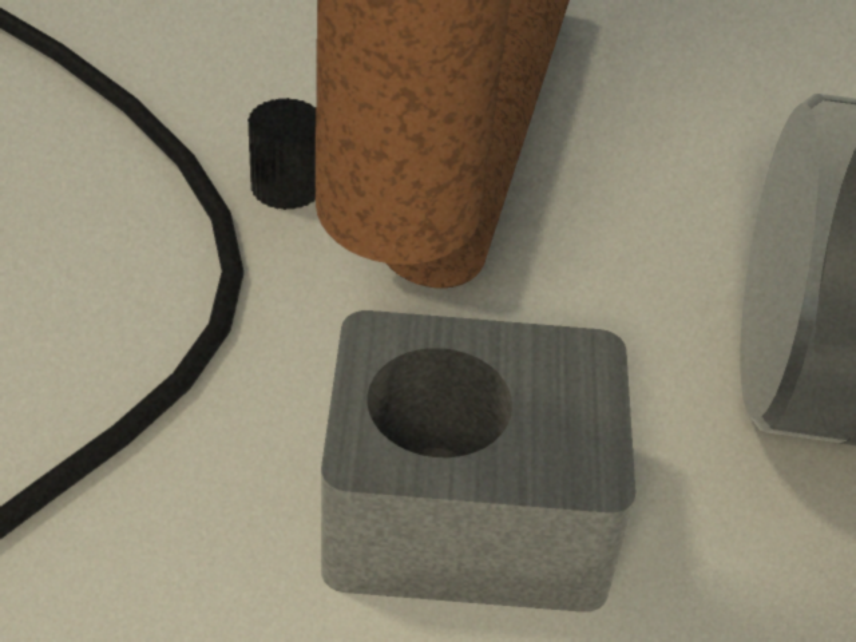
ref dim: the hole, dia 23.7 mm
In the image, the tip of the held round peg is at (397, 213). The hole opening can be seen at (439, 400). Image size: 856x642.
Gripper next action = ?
Swing the held round peg's upper end 4.0° to the far side, pivoting on its tip. Move the held round peg 8.5 mm right. Then guide it straight in.

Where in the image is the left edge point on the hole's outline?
(367, 395)

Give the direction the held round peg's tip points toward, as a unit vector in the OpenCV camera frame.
[-0.07, 0.65, 0.76]

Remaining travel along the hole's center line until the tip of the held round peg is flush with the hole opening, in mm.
39.5 mm

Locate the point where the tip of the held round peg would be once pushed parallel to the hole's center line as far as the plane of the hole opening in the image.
(387, 398)
